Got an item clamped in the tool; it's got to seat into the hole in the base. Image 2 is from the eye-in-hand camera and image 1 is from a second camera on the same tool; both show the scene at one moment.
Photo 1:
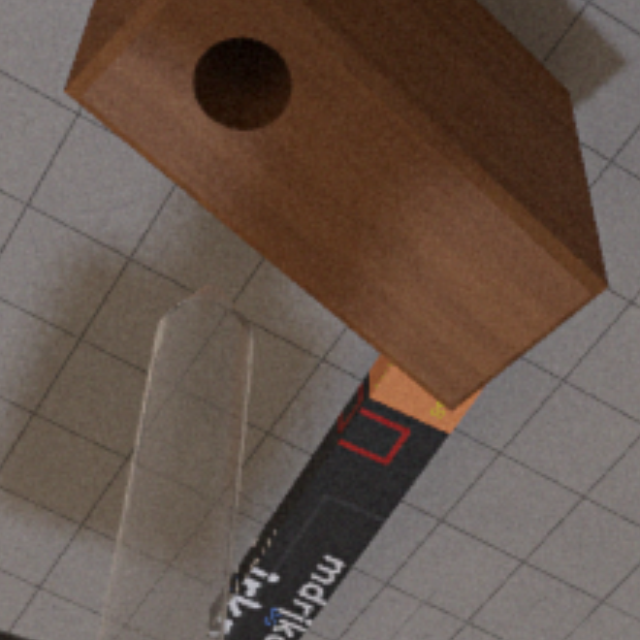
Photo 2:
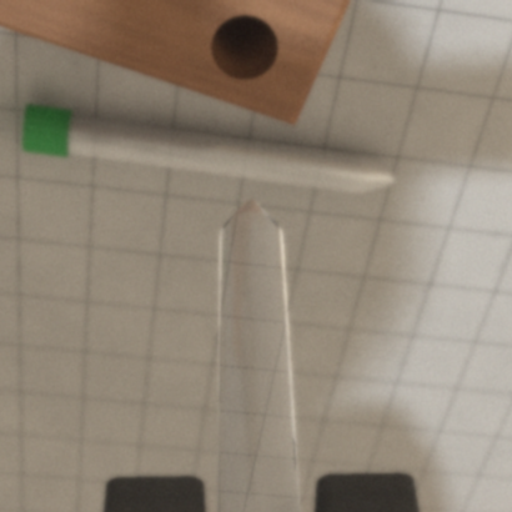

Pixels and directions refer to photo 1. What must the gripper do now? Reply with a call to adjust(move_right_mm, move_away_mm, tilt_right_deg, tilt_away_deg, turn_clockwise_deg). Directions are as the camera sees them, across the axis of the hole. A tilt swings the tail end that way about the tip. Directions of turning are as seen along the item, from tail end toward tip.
adjust(0.0, 0.7, 0, 0, 0)
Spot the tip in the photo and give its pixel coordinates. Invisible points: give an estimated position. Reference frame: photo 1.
(211, 294)
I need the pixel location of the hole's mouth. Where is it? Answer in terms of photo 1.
(242, 84)
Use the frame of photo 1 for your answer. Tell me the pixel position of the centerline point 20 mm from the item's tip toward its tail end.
(192, 430)
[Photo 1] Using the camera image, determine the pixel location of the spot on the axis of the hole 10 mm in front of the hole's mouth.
(236, 126)
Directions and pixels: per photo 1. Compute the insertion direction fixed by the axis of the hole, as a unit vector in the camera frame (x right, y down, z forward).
[0.04, -0.64, 0.77]
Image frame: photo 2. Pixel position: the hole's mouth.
(244, 48)
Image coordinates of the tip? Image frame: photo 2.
(250, 206)
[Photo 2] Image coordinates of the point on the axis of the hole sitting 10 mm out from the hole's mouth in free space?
(245, 78)
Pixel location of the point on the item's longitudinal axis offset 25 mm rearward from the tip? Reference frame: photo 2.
(253, 327)
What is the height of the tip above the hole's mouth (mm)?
44
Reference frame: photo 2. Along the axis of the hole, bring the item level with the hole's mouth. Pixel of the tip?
(245, 52)
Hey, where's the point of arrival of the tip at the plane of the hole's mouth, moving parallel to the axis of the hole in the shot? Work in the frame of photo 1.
(243, 78)
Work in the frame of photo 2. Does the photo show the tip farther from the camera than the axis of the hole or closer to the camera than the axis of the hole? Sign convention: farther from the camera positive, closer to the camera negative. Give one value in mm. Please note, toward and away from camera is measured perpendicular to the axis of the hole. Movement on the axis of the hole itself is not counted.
1
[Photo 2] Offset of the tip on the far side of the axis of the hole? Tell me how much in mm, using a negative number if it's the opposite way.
1
